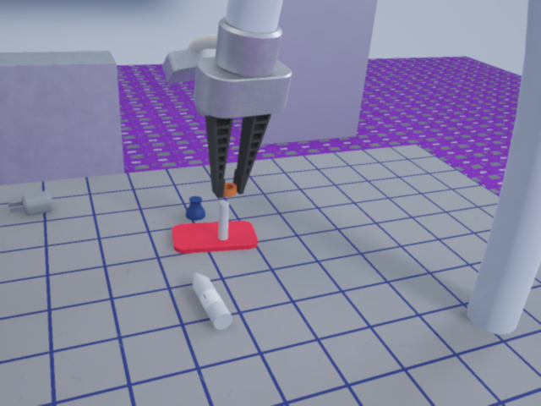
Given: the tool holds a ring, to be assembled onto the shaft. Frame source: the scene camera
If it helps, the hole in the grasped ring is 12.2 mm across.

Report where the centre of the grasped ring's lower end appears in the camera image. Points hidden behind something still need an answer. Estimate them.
(228, 193)

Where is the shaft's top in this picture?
(224, 202)

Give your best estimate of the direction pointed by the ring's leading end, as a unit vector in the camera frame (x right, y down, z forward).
[-0.01, 0.86, 0.51]

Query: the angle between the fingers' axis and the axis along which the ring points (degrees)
9.8

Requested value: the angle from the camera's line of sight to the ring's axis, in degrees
60.8

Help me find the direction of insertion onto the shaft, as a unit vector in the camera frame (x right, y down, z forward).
[-0.07, 0.88, 0.48]

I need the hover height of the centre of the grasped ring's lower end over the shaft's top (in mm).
12.0

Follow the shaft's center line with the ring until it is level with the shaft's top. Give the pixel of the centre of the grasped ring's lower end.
(227, 202)

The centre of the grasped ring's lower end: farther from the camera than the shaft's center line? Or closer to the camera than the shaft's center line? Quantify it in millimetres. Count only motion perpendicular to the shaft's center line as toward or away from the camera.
Unclear from this view: somewhere between 2.0 mm closer and 8.0 mm farther. A closer look or another angle would help.
